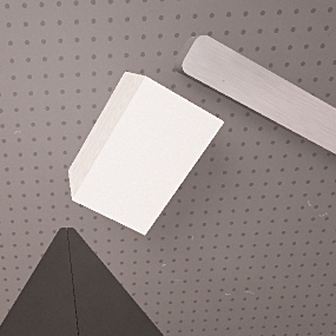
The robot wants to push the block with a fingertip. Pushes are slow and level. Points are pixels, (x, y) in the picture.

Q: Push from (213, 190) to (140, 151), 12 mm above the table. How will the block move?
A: It slides along with almost no turn.
